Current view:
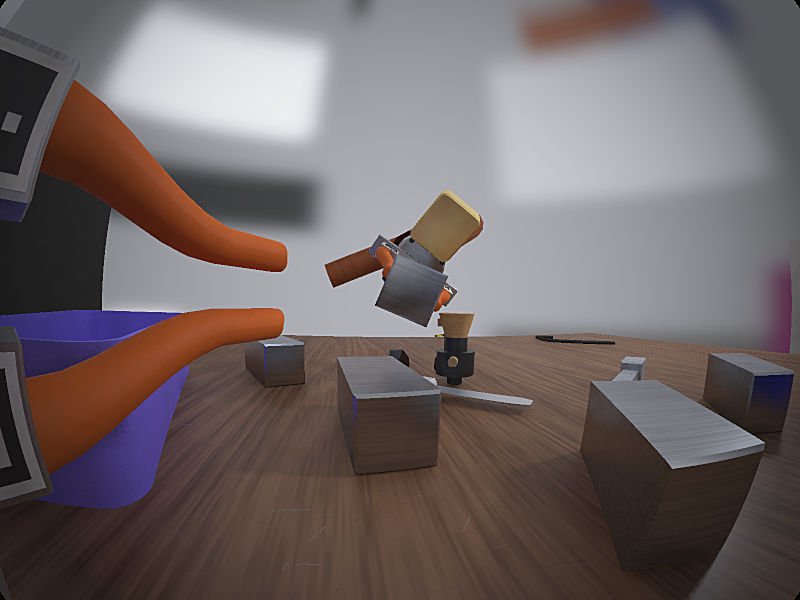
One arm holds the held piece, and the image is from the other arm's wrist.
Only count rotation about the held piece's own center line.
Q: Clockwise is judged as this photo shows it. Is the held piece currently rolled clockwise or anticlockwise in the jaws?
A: Anticlockwise

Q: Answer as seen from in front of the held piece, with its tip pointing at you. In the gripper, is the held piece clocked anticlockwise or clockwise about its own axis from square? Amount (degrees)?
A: 12° anticlockwise

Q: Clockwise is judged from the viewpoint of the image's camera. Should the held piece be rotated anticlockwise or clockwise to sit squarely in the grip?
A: Clockwise
